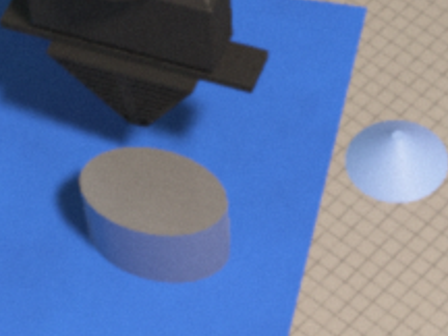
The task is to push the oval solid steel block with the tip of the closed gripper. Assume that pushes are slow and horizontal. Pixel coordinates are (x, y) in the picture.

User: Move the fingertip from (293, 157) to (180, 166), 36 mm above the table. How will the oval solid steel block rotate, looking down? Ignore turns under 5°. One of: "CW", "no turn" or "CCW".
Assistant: CCW
